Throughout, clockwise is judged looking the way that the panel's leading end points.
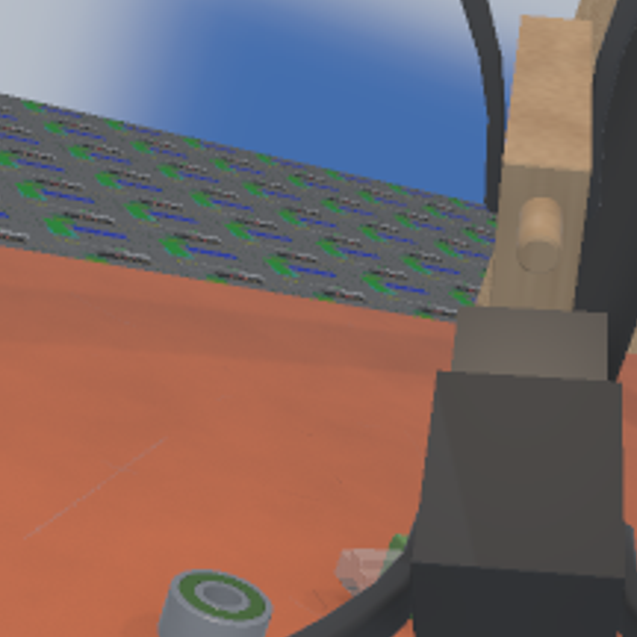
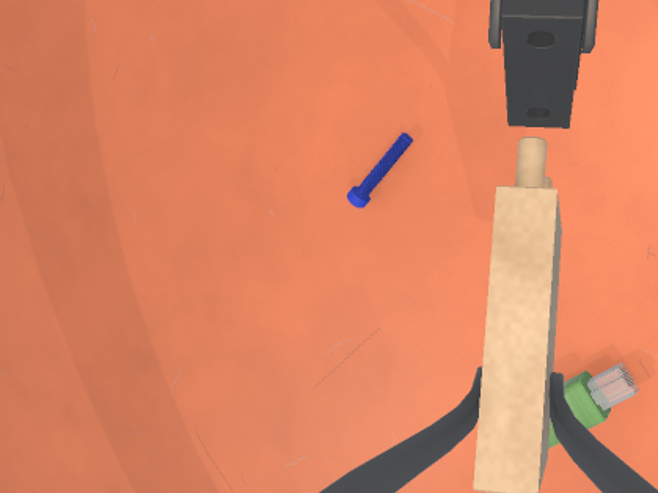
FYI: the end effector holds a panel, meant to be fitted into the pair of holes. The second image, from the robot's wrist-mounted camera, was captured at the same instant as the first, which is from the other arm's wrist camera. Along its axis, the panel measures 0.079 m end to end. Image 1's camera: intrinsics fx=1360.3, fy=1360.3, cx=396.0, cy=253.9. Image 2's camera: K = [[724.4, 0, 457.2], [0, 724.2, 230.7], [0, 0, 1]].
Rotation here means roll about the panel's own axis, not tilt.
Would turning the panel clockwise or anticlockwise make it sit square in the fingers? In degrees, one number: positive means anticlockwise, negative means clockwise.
-3
